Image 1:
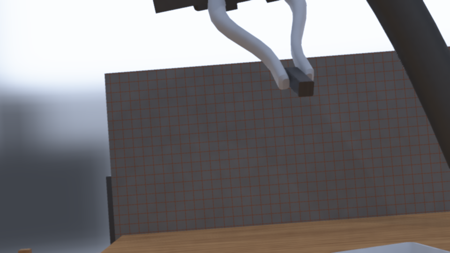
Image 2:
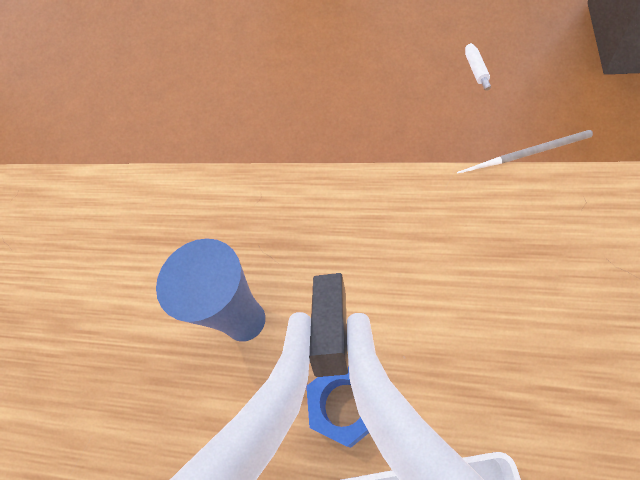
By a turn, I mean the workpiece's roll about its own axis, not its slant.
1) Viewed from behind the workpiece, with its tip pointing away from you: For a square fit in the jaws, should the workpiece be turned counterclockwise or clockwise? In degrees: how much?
Clockwise, 9.7 degrees
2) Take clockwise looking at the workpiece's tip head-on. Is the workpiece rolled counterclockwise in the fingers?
No
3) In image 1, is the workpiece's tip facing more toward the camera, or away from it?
Toward
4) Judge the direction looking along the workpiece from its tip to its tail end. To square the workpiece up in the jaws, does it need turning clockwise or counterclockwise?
Counterclockwise
